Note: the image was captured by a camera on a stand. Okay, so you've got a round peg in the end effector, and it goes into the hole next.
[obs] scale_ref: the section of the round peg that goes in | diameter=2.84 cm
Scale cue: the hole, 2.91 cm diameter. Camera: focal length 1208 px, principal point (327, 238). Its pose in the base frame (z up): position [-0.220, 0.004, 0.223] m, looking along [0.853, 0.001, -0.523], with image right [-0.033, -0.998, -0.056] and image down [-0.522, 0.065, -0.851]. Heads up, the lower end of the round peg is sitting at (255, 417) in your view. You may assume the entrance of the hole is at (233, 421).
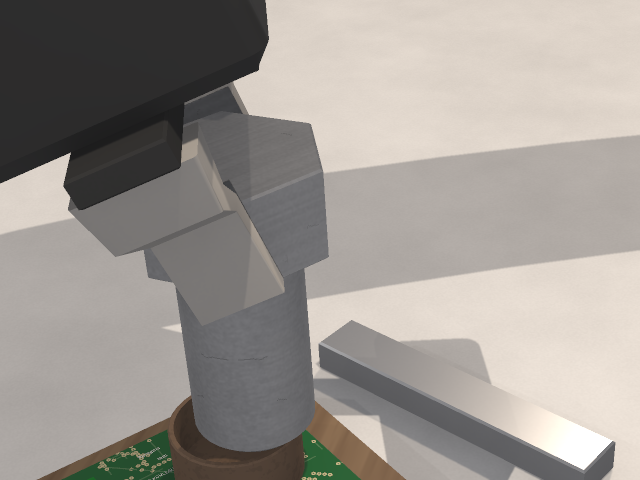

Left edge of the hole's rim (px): (173, 429)
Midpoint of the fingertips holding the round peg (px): (240, 238)
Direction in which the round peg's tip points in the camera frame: [0.06, 0.85, 0.52]
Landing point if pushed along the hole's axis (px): (257, 430)
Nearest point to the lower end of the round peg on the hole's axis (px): (232, 407)
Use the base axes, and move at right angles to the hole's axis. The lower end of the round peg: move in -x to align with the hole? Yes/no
No
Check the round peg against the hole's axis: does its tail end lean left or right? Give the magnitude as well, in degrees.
0.0 deg
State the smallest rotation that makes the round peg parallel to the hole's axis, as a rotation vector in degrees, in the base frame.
[0, 0, 0]
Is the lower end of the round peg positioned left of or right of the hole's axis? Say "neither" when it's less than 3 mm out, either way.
Right
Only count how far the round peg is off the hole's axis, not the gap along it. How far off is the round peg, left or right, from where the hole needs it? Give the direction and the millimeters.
5.2 mm right
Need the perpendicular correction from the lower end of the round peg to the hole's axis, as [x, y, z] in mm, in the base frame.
[4.1, 5.7, 0.0]
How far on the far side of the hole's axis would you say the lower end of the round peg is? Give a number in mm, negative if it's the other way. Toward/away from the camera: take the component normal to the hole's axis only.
-4.7
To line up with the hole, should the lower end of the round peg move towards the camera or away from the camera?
Away
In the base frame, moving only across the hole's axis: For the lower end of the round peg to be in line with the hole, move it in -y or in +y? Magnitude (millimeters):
+y, 5.7 mm
